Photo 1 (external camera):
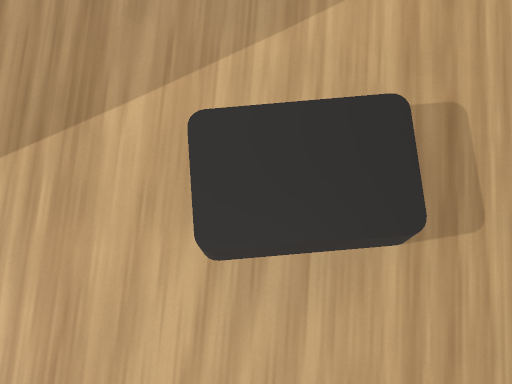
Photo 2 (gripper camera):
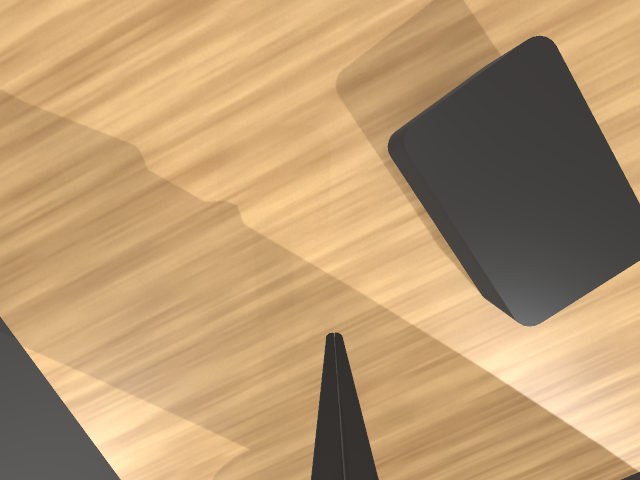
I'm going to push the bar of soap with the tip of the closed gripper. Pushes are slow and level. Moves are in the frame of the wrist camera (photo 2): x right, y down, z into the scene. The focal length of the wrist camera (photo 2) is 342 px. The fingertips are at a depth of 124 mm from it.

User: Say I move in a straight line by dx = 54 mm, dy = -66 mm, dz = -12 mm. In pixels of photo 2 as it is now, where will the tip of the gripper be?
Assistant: (499, 143)

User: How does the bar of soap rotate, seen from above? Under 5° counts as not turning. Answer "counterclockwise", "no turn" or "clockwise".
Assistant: clockwise

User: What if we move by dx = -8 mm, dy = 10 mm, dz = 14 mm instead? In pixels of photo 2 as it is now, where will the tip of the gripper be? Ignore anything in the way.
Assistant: (312, 349)

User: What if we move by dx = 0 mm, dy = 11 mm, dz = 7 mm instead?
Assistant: (333, 360)

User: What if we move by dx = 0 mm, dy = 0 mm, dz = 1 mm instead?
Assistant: (334, 334)

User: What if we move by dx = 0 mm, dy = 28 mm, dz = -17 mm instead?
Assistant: (336, 439)

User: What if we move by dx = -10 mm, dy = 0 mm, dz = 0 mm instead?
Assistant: (306, 335)
